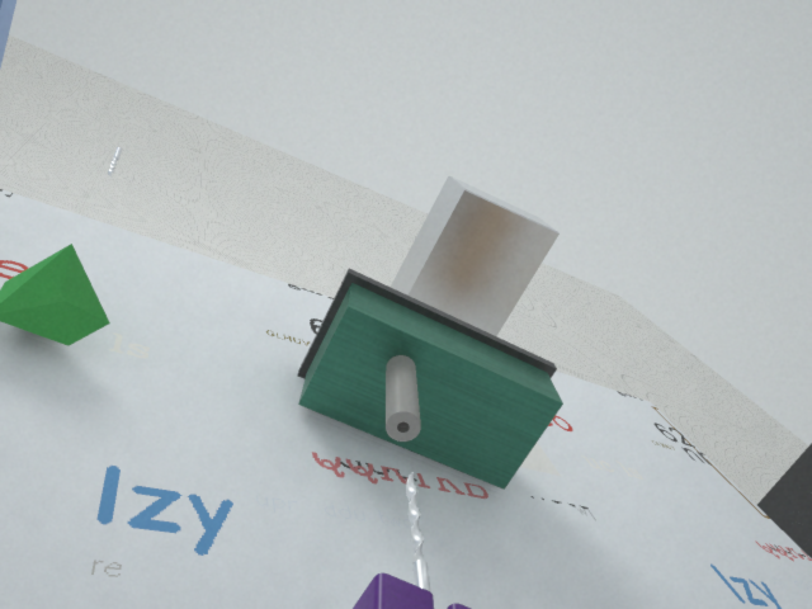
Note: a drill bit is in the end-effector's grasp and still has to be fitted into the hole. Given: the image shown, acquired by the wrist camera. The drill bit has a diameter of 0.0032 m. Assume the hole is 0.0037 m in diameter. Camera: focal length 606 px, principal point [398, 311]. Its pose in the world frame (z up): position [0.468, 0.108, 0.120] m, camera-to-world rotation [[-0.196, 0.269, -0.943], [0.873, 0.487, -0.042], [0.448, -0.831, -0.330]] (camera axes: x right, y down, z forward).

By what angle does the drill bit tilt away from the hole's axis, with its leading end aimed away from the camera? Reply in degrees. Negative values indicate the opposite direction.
-2

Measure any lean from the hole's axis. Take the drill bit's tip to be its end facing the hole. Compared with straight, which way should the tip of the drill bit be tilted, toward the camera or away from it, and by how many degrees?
Away from the camera, 2°
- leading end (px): [410, 476]
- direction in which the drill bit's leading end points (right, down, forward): [-0.05, -0.41, 0.91]
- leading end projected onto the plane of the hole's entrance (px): [407, 419]

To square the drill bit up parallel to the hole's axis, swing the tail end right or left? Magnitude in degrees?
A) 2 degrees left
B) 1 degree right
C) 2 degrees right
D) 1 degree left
A

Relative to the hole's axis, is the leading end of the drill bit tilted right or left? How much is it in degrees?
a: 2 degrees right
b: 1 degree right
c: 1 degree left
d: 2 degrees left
d
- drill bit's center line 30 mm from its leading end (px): [420, 570]

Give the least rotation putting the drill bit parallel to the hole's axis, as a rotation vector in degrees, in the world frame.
[0, -1, -3]
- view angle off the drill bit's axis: 40 degrees

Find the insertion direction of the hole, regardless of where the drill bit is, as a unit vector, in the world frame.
[-0.97, -0.24, 0.00]

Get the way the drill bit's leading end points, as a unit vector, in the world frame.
[-0.96, -0.28, 0.02]

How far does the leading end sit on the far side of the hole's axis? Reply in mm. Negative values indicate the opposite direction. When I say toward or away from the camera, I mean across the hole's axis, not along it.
-2.5

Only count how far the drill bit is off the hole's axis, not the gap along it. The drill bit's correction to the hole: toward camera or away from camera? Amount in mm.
Away from camera, 2.5 mm.
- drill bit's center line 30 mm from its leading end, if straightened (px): [415, 567]
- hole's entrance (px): [403, 427]
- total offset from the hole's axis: 2.9 mm
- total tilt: 3 degrees
